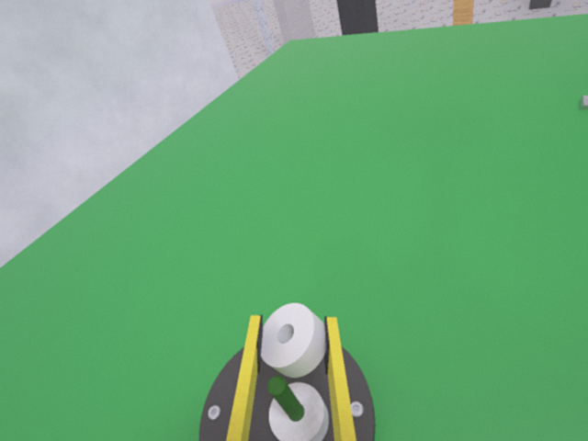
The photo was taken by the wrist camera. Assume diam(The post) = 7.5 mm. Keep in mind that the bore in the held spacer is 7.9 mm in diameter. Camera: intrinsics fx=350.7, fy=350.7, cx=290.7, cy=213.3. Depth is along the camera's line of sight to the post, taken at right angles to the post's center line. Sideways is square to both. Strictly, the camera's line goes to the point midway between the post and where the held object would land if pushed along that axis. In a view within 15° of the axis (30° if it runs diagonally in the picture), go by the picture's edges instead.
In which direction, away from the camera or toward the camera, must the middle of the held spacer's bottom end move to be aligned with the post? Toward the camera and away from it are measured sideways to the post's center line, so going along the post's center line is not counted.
Toward
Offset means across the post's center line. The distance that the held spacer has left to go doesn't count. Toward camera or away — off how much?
4.9 mm away from the camera.
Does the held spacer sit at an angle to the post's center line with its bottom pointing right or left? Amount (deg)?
Right, 16°
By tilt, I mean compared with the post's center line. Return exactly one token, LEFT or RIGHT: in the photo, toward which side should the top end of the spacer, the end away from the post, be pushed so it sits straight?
RIGHT
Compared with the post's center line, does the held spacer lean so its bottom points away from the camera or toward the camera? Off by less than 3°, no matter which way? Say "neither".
Toward
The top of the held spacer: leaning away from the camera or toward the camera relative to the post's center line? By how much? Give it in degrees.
Away, 10°
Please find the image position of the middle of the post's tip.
[275, 383]
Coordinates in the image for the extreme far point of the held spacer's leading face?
[287, 324]
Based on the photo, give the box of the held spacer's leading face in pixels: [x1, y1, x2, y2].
[274, 315, 328, 377]
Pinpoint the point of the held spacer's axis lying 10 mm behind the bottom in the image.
[286, 334]
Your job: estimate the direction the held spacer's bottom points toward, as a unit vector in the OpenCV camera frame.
[0.55, 0.62, 0.56]
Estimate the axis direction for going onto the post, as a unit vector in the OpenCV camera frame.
[0.26, 0.71, 0.65]
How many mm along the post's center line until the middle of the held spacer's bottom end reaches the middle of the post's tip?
4.0 mm
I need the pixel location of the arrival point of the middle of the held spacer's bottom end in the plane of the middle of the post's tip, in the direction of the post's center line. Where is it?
[302, 349]
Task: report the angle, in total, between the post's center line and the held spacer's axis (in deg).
18°
